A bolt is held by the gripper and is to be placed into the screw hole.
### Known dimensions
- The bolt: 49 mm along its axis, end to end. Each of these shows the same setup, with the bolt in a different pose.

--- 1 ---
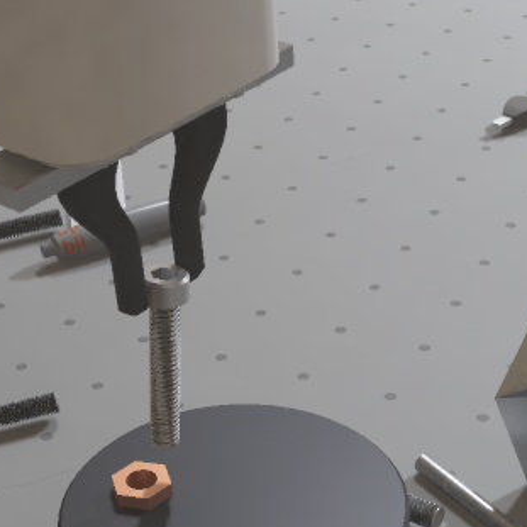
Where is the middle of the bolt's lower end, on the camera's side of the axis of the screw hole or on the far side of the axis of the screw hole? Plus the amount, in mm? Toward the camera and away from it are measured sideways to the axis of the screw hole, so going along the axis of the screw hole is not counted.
2.6 mm to the far side
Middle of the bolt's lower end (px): [165, 441]
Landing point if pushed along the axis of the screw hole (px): [168, 470]

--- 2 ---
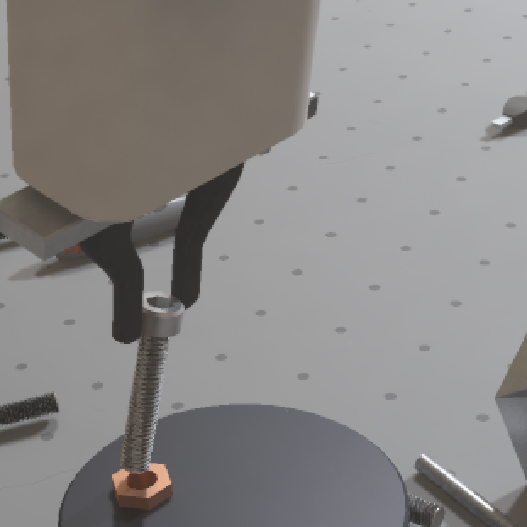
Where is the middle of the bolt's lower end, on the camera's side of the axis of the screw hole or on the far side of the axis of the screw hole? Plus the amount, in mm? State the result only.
1.4 mm to the far side
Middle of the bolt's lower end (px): [134, 465]
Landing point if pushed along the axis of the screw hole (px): [136, 477]

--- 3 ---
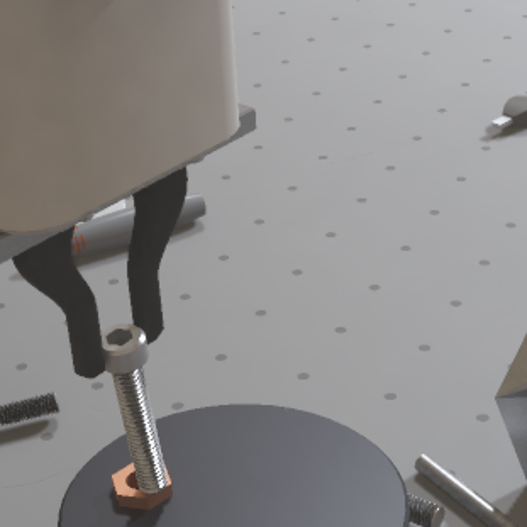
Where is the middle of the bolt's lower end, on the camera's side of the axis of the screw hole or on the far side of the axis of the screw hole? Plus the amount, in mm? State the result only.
3.3 mm to the camera's side
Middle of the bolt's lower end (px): [153, 484]
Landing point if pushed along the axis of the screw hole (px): [153, 485]

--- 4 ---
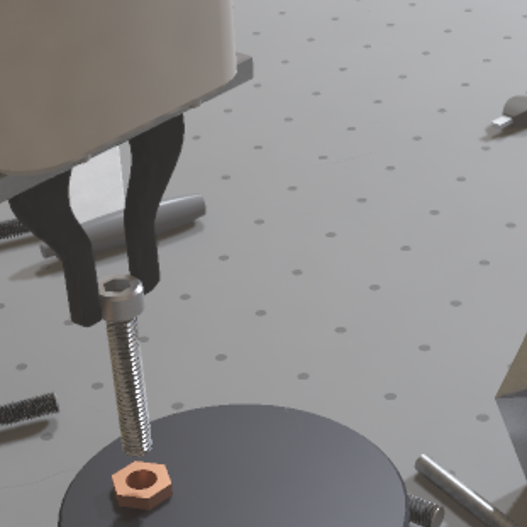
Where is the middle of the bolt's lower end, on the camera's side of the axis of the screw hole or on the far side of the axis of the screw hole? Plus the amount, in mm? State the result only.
0.0 mm
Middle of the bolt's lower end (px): [137, 448]
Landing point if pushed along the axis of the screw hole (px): [141, 479]

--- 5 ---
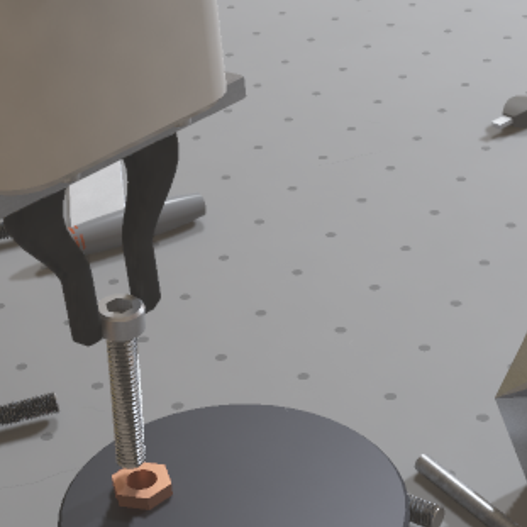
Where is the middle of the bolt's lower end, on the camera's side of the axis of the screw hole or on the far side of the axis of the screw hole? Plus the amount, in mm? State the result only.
3.5 mm to the far side
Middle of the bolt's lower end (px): [130, 460]
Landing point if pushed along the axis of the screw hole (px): [132, 472]

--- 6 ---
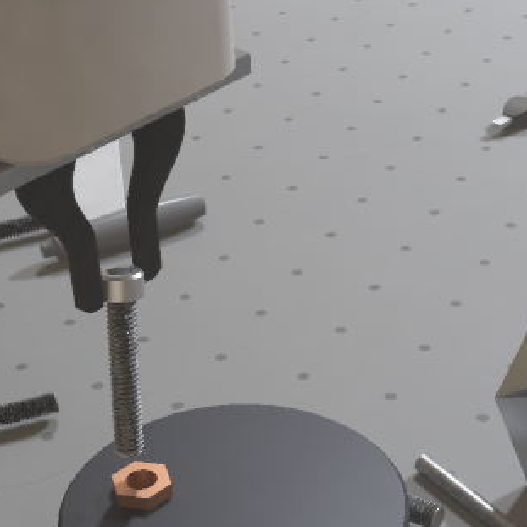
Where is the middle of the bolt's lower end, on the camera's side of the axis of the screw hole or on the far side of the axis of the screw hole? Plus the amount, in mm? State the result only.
2.8 mm to the far side
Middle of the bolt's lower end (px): [129, 451]
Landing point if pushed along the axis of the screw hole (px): [132, 474]

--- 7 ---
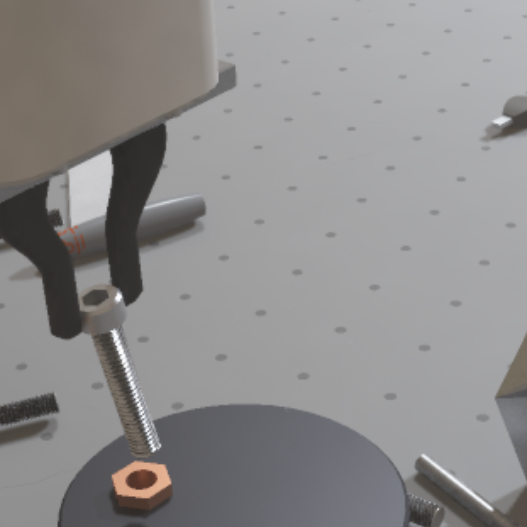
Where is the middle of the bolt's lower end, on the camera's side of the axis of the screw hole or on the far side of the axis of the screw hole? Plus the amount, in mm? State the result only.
2.7 mm to the camera's side
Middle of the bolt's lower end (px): [146, 449]
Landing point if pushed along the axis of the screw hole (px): [150, 484]

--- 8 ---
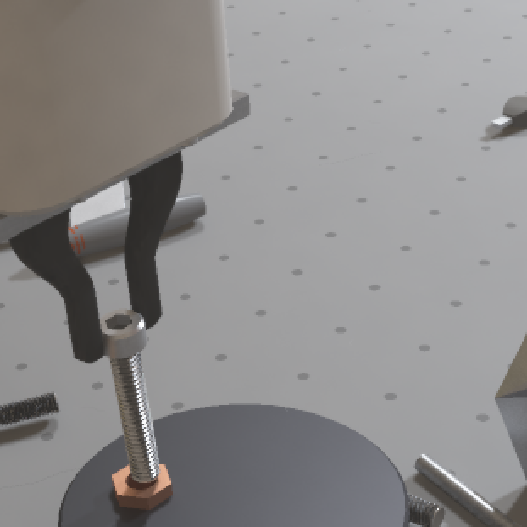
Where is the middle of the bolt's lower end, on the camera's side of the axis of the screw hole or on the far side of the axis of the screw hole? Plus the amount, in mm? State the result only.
0.4 mm to the far side
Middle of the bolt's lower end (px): [145, 473]
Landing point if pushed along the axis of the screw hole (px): [146, 478]
